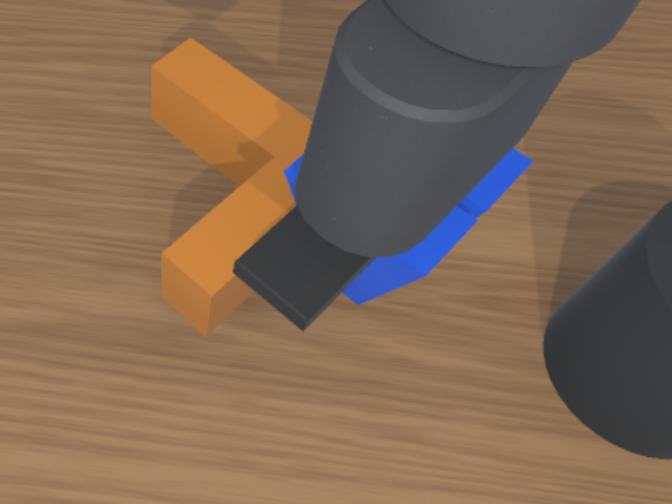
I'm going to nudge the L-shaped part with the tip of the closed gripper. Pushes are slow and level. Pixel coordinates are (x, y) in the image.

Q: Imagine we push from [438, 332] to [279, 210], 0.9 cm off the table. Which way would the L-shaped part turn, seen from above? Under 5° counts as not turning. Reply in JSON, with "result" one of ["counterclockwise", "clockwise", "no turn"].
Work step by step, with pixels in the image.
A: In the image, it goes mostly left.
The center of mass is at [245, 177]. Projected to the push's height, it's at [243, 185].
The push's line passes through the center of mass.
Pushing left, through the center of mass, slides it with almost no turn.
Answer: {"result": "no turn"}
